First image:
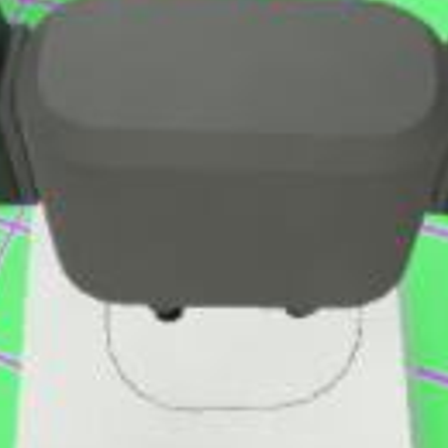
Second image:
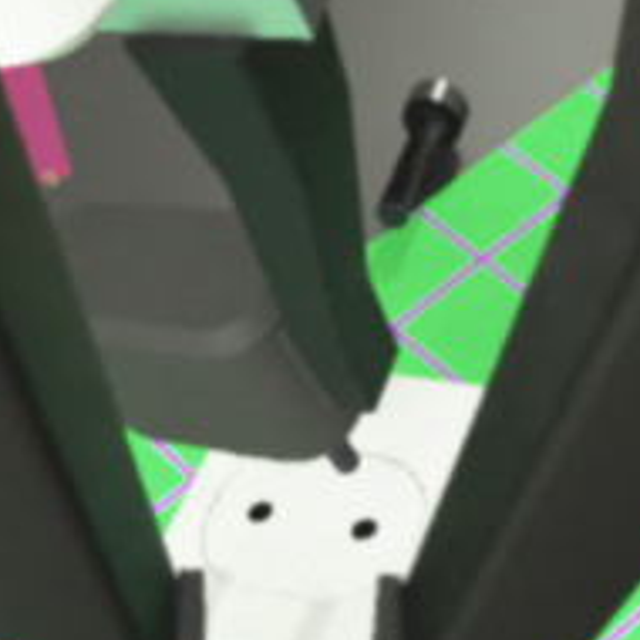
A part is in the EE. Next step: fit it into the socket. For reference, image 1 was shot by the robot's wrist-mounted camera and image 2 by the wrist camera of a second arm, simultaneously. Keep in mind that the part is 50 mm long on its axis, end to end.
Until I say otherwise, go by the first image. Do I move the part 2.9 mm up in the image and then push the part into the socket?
No. Swing the part's rear end 2° left and 12° down in the image, pivoting on its tip. Twist it 2° counterclockwise, as seen from its rear end. Then make that move, and slide it straight in.
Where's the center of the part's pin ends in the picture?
(233, 302)
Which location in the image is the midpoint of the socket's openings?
(234, 305)
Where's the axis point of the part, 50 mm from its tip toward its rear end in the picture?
(239, 58)
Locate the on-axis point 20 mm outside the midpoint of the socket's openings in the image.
(229, 265)
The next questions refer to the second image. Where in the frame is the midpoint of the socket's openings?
(311, 520)
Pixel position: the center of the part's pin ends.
(296, 455)
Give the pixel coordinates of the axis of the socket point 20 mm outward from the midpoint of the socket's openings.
(276, 439)
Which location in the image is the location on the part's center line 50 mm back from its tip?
(148, 264)
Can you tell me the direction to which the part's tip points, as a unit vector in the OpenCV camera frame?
[0.34, 0.34, 0.88]
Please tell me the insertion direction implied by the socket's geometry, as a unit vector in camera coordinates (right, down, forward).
[0.24, 0.51, 0.83]
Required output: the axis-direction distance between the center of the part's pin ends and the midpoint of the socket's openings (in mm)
12.7 mm
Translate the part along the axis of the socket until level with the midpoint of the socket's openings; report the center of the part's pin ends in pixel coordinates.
(317, 506)
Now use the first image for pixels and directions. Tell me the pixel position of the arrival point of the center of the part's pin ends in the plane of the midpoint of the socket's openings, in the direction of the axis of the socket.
(235, 324)
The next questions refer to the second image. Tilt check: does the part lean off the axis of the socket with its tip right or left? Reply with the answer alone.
Right
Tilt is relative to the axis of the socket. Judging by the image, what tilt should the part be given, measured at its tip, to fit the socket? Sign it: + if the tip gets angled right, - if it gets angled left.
-9°
